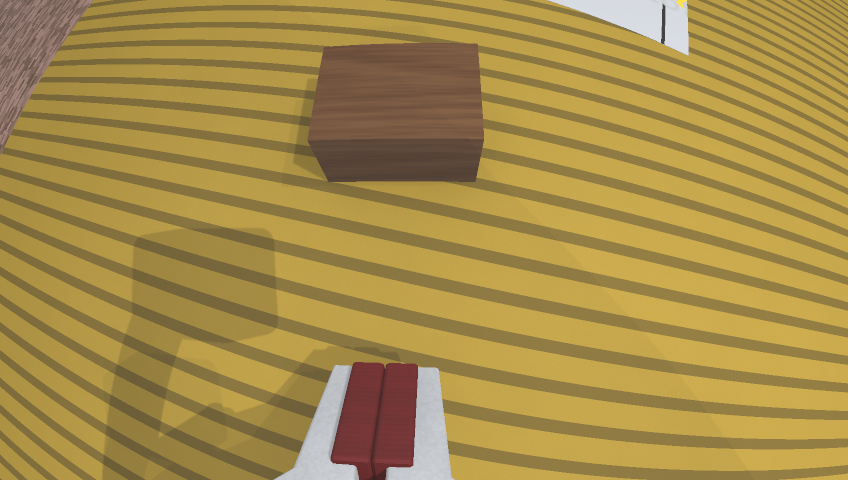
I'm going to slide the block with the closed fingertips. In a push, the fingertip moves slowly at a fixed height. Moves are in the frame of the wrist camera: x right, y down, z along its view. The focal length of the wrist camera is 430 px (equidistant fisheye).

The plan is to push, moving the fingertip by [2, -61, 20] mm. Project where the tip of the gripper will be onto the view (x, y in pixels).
[400, 131]

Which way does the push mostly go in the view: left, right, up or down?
up

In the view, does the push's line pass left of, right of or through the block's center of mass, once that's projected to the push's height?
Through it

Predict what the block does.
It slides along with almost no turn.

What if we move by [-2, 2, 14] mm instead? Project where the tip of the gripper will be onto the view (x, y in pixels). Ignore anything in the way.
[384, 379]

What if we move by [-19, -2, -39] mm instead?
[234, 462]
